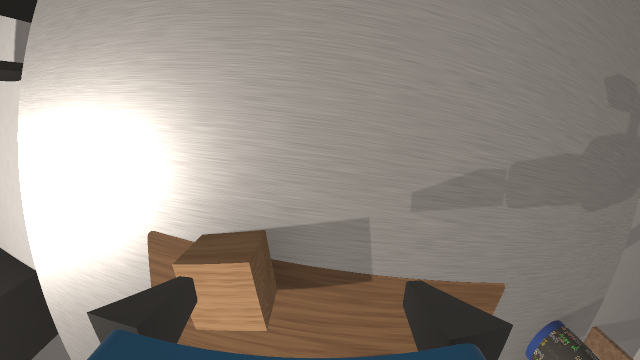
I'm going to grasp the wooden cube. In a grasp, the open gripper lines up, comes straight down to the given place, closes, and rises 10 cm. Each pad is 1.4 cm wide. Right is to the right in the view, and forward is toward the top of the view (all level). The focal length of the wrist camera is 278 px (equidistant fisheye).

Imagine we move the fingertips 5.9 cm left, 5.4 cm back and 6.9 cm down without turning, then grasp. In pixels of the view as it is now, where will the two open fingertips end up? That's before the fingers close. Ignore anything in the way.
(175, 292) and (293, 302)

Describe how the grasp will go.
It's held firmly, and lifts cleanly.

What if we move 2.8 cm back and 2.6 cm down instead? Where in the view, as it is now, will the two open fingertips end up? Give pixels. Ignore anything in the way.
(219, 304) and (386, 307)

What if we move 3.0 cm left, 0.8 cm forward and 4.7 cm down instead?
(179, 234) and (334, 239)

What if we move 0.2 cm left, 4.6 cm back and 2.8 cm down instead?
(223, 324) and (379, 328)

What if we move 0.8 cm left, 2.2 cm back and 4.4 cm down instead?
(216, 281) and (369, 285)
